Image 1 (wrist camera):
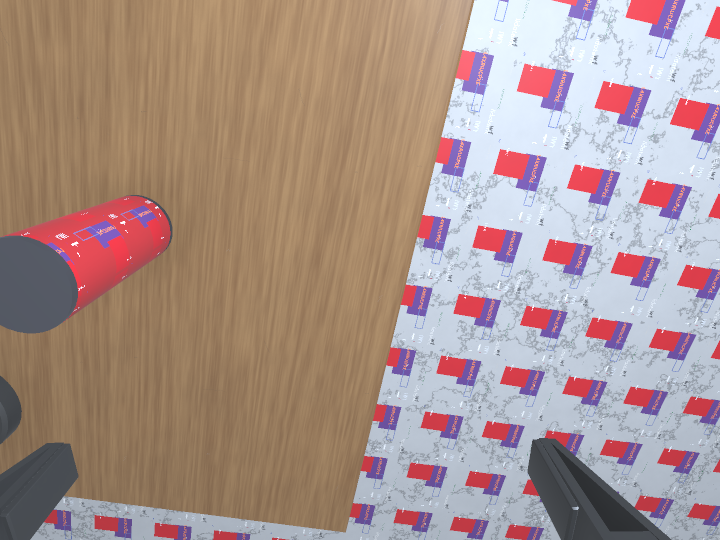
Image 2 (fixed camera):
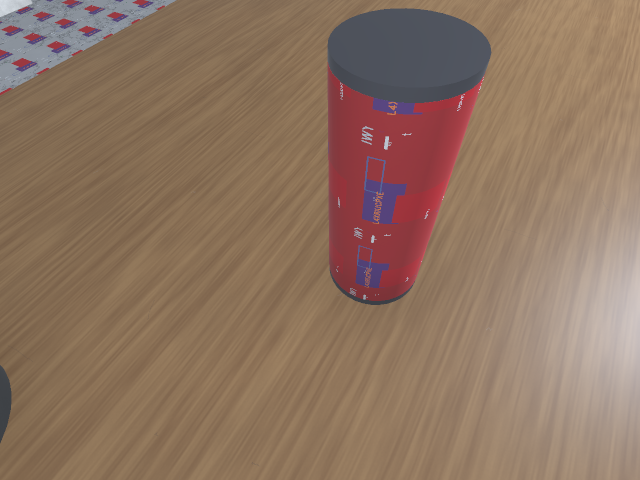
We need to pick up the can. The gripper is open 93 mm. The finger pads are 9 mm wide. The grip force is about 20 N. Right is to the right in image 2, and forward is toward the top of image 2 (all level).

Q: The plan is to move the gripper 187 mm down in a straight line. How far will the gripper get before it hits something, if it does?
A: All the way
